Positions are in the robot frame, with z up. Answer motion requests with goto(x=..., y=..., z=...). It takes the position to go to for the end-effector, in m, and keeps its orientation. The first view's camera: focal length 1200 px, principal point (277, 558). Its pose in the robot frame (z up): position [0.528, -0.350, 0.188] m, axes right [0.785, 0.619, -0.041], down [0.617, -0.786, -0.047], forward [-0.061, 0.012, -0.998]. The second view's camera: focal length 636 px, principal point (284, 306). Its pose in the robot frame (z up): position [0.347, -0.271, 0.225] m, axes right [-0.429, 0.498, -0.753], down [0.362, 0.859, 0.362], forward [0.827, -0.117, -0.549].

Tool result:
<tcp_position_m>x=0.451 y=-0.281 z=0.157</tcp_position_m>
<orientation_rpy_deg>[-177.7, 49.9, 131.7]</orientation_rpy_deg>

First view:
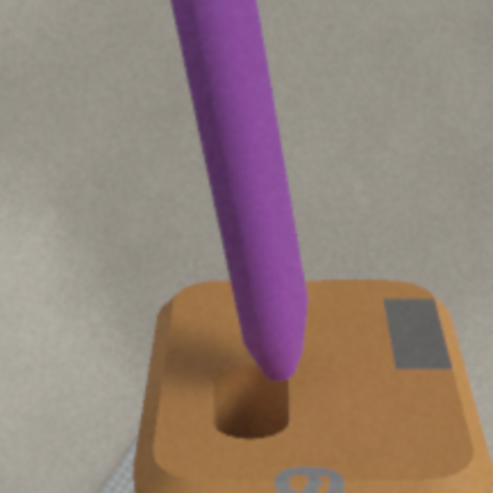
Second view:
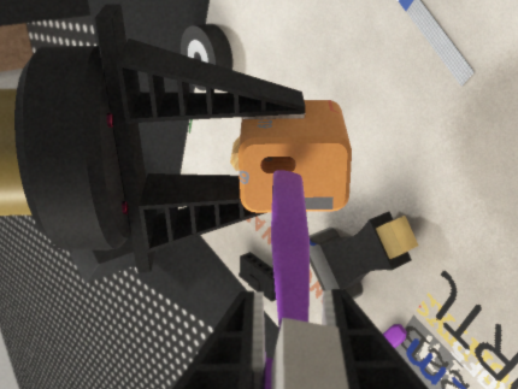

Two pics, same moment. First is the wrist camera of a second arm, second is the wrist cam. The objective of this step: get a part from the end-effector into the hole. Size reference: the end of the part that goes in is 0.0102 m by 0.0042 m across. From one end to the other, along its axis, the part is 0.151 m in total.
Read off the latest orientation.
[-177.7, 49.9, 131.7]
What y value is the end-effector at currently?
-0.281
